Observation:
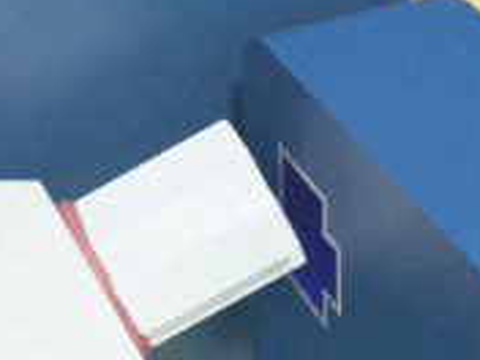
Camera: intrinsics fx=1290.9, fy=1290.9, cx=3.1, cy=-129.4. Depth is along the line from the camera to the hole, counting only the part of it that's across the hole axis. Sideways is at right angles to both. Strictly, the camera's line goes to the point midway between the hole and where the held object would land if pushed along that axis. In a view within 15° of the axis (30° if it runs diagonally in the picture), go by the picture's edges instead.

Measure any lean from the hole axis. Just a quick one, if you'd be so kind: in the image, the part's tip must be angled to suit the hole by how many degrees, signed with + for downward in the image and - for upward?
+13°
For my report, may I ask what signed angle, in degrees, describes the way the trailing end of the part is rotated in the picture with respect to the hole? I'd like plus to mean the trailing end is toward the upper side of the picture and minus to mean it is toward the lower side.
-13°
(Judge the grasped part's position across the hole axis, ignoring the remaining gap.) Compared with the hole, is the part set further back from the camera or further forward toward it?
Further forward
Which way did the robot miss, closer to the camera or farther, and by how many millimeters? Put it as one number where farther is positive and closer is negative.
-1.6 mm
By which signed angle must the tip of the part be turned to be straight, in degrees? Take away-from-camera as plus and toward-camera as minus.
+18°
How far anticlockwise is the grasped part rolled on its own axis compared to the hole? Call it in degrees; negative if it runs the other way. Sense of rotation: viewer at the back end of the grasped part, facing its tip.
+6
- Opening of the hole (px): (302, 235)
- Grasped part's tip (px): (266, 188)
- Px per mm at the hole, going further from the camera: 4.3
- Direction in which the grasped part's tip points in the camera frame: [0.87, -0.49, -0.01]
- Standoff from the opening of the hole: 0.0025 m
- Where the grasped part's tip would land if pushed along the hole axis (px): (292, 181)
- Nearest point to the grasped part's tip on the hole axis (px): (276, 242)
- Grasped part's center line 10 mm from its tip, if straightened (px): (155, 218)
